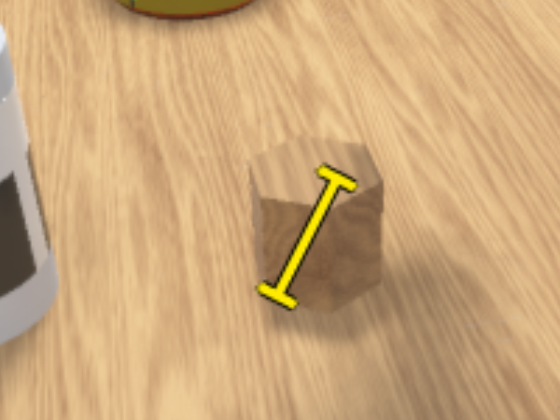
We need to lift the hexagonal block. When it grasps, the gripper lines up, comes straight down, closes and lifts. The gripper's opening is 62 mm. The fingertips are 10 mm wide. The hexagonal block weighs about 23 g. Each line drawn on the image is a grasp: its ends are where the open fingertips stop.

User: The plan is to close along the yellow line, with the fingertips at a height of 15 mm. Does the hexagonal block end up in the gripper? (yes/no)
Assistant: yes
